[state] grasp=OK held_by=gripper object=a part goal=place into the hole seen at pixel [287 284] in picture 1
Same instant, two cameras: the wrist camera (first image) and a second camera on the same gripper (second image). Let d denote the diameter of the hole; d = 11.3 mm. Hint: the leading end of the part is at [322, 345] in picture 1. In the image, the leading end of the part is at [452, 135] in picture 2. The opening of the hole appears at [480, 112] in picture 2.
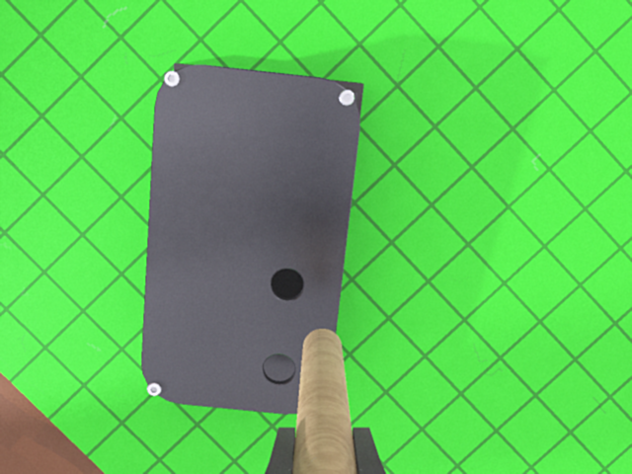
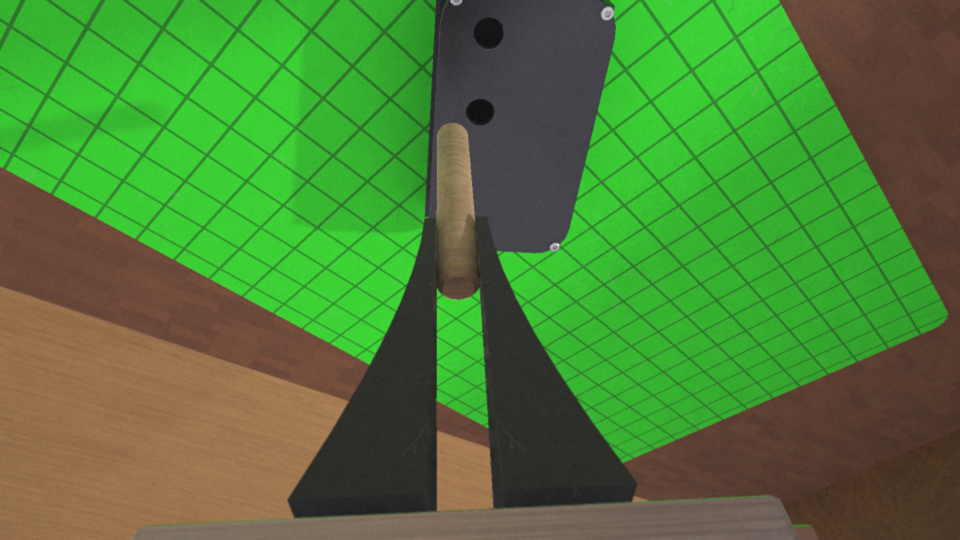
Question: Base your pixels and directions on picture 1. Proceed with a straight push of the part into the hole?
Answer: No. Tilt the part's rear end 3 degrees away from the viewer, pivoting on its tip. Shift the part 12 mm to the left and 7 mm toward the viewer. Then guide it straight in.

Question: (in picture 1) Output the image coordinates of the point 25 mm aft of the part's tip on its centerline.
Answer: [322, 379]

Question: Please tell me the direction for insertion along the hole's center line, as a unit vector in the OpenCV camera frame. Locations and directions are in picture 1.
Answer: [0.00, -0.19, 0.98]

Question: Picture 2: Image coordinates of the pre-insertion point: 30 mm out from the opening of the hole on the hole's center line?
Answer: [484, 145]

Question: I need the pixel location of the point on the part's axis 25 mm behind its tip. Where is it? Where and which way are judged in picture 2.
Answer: [453, 172]

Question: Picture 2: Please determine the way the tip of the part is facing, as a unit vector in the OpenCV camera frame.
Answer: [-0.06, -0.65, 0.76]

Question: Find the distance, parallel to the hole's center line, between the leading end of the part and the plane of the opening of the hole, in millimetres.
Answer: 37 mm

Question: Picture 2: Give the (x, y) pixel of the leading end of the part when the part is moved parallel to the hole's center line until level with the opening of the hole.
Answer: [451, 95]

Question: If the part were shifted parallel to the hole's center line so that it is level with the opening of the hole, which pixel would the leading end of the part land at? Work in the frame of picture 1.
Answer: [321, 305]
